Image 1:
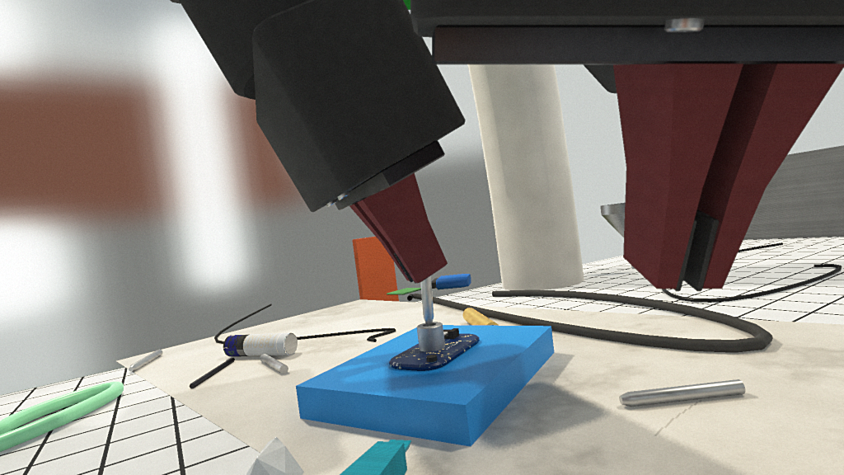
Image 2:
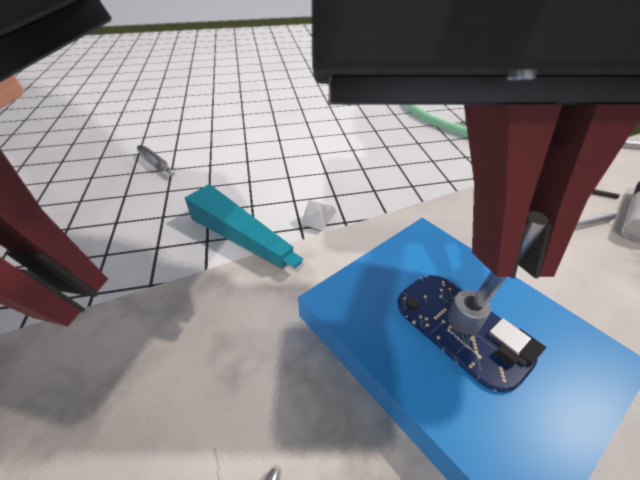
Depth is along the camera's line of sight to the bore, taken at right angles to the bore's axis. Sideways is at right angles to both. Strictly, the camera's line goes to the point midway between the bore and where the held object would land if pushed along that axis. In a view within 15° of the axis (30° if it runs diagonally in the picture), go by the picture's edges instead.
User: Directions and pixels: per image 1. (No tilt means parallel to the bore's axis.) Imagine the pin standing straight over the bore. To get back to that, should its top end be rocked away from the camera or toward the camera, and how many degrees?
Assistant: Toward the camera, 2.9 degrees.

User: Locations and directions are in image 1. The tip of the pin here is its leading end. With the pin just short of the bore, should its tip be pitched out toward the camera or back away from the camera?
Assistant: Back away from the camera

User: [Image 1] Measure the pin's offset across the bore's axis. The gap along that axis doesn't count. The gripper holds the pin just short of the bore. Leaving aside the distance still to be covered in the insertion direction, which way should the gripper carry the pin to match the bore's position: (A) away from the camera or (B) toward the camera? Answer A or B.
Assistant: B

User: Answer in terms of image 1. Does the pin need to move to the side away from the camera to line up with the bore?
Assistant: No

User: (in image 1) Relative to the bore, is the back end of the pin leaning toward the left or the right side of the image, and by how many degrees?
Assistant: Toward the right side, 2.8 degrees

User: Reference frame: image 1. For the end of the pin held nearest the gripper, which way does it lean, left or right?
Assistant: right

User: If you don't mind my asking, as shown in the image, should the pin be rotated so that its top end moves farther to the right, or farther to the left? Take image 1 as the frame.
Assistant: Its top end should move 2.8° farther to the left.
